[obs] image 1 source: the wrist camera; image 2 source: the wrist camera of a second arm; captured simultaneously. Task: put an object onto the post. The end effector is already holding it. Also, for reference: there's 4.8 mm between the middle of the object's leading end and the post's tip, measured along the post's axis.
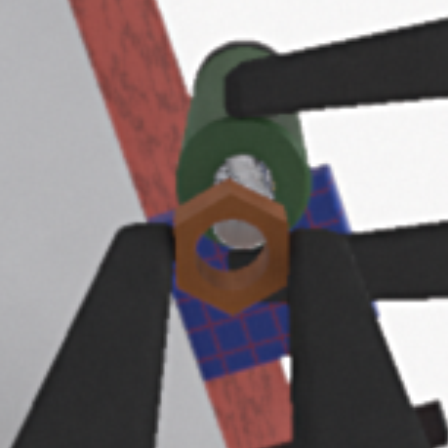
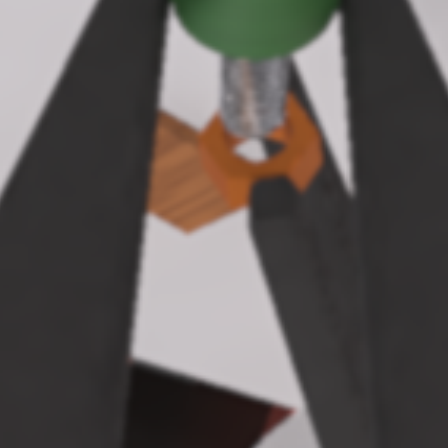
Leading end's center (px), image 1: [229, 236]
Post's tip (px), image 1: [243, 219]
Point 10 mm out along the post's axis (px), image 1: [243, 244]
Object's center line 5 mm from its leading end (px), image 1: [231, 255]
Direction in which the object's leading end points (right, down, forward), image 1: [-0.07, -0.27, 0.96]
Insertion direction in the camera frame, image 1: [-0.02, -0.18, 0.98]
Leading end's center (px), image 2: [257, 132]
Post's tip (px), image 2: [252, 112]
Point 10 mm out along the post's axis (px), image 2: [251, 174]
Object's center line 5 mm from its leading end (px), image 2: [262, 164]
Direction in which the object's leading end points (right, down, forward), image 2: [-0.06, -0.71, -0.71]
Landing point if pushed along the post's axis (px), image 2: [258, 101]
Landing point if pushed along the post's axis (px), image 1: [230, 224]
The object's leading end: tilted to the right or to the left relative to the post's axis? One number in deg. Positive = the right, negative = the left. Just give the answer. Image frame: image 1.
-3
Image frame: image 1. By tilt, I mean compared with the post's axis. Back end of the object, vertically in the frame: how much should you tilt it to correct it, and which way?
5°, up
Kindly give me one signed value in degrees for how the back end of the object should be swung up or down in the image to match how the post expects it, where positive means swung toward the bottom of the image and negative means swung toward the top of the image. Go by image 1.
-5°
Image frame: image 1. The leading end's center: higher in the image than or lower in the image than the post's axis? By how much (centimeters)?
Lower, 0.05 cm
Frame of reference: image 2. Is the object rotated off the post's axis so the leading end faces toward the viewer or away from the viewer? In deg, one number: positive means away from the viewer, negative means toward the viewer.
3
